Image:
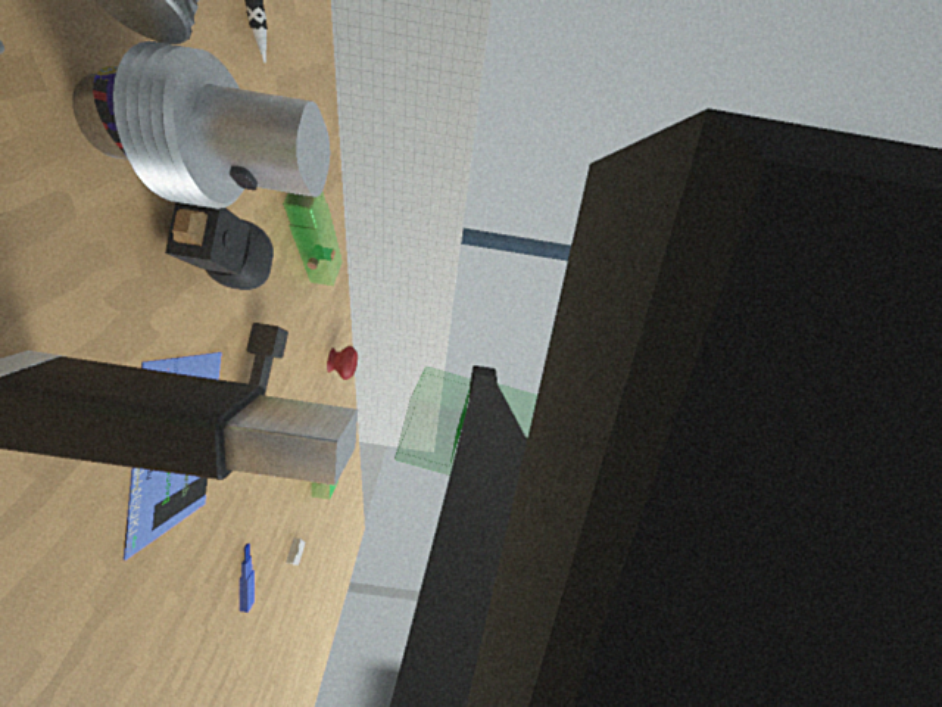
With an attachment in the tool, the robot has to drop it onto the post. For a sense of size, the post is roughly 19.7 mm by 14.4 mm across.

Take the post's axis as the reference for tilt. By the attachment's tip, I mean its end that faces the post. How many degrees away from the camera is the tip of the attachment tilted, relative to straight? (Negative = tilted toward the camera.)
-2°
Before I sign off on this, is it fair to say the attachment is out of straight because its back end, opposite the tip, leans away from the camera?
Yes
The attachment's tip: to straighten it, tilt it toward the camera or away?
Away, by 2°.
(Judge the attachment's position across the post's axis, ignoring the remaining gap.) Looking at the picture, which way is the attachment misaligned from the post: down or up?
Up
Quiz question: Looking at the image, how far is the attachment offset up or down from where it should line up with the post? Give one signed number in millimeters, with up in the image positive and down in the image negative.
+12 mm
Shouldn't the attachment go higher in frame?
No
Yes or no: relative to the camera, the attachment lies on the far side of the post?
No
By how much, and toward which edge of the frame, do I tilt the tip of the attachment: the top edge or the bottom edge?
7° toward the bottom edge
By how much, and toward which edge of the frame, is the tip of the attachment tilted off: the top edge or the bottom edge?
7° toward the top edge
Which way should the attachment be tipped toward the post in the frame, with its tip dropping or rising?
dropping
